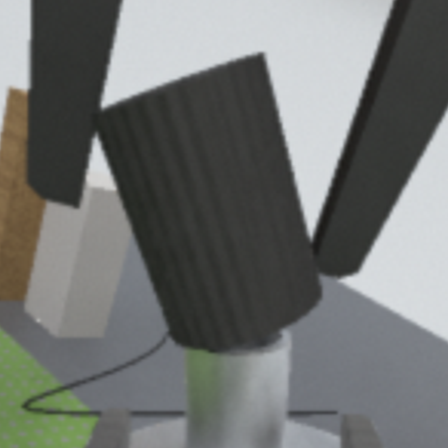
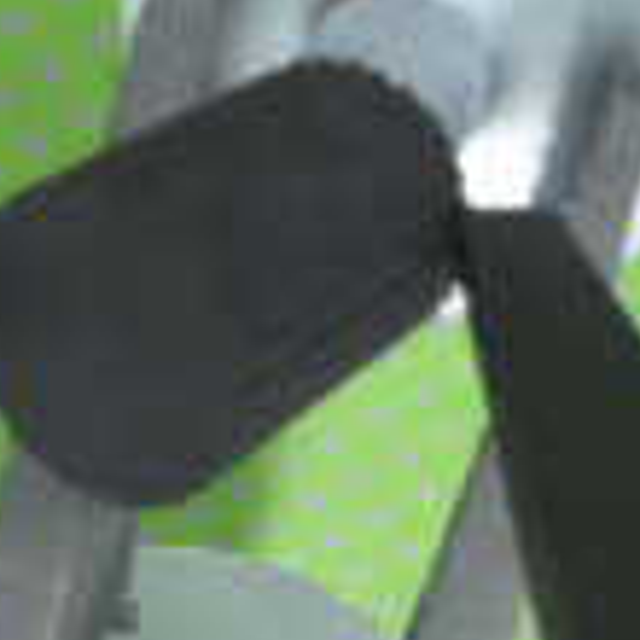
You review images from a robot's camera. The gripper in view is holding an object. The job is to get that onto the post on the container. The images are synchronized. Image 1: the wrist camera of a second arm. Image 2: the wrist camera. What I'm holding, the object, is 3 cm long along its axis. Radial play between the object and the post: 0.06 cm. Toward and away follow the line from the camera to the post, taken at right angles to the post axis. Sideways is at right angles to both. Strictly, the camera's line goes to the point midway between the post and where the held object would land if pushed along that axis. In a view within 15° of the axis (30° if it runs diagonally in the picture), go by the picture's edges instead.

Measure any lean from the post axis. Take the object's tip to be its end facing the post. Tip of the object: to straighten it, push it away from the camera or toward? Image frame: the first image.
Toward

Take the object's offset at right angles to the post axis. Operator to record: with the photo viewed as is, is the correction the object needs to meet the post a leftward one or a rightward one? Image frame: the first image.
Leftward

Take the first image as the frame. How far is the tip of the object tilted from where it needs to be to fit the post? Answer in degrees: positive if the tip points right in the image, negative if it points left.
+18°

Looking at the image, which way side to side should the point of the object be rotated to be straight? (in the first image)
Left

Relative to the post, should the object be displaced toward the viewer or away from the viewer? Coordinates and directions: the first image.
Away from the viewer

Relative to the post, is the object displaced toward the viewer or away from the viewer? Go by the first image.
Toward the viewer

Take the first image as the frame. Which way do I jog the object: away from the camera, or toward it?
away
